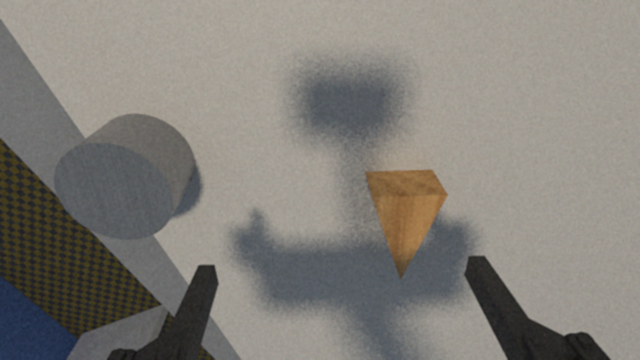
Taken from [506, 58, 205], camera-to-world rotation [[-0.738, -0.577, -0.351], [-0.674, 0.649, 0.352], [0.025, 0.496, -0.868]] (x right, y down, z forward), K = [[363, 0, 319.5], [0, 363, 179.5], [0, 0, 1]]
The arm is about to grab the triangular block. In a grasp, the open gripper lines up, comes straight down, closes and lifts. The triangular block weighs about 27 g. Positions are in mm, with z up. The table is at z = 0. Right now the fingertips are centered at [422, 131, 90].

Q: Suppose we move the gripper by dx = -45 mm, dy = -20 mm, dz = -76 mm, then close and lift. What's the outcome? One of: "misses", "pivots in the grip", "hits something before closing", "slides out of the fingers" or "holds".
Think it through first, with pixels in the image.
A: Open fingertips: [321, 204] and [489, 199]
Their height above the table: 13 mm
Way in: clear.
The fingers overlap it by 18 mm from their tips.
Width at the pads: 36 mm
Once gripped, the pads press on it about 20° from head-on.
Weight: about 27 g
Center of mass: [400, 212], 7 mm horizontally from the middle of where it's gripped
The pads can hold that.
Answer: holds

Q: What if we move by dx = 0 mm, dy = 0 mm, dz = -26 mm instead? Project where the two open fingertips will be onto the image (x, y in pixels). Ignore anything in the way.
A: [228, 236] and [446, 229]

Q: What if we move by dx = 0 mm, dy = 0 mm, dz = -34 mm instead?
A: [231, 226] and [441, 219]

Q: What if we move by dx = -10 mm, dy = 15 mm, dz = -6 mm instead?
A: [220, 292] and [449, 284]

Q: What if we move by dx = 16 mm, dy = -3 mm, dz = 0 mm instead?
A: [189, 251] and [450, 242]

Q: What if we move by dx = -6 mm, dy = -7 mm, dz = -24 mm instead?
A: [246, 235] and [467, 228]

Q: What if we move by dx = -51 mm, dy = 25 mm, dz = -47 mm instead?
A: [280, 281] and [454, 275]

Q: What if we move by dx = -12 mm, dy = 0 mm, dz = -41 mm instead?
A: [253, 229] and [451, 223]

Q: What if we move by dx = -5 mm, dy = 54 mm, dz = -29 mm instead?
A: [180, 295] and [373, 289]
